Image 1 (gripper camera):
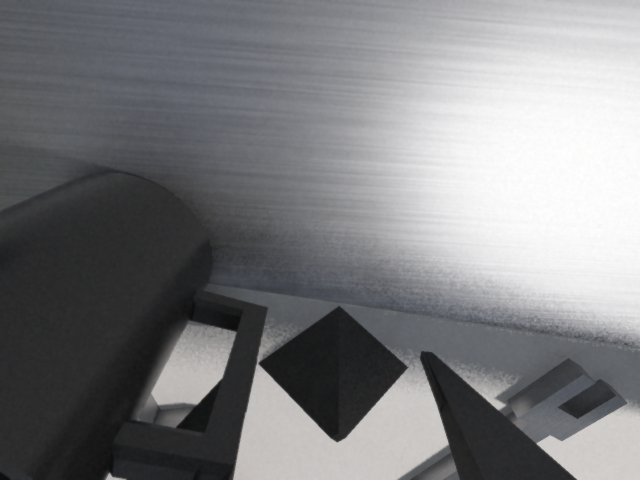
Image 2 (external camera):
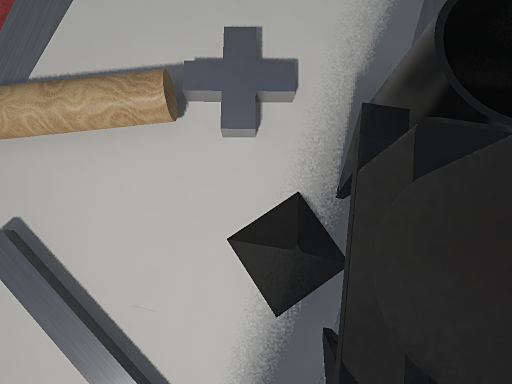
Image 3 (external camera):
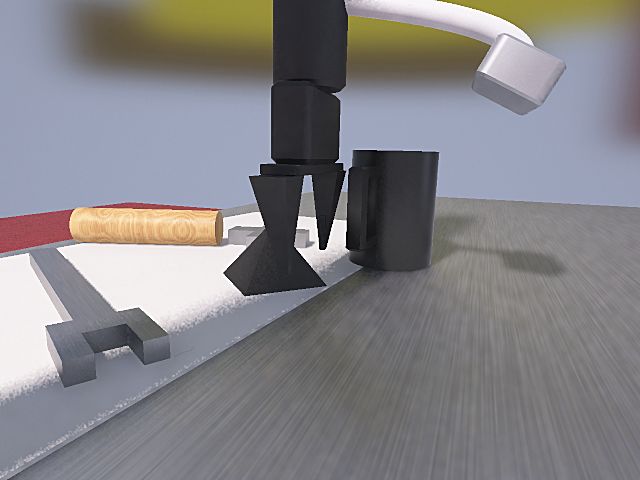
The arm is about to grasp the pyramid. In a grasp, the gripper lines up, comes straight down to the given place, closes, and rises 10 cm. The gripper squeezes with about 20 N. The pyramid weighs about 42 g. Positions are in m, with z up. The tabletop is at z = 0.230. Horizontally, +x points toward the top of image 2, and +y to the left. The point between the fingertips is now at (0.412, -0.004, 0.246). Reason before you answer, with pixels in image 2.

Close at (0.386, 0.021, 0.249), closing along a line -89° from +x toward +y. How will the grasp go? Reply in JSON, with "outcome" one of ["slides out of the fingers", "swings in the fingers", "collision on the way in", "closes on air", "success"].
Open fingertips: (225, 310) and (359, 308)
Their height above the table: 0.019 m
Way in: clear.
Between the pads: nothing. They close 0.008 m to the side of it.
Answer: {"outcome": "closes on air"}
